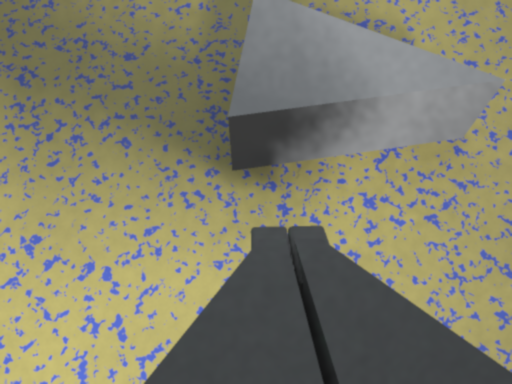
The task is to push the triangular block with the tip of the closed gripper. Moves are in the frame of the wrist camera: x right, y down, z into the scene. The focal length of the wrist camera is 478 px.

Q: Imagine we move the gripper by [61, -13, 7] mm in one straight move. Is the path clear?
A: Yes.
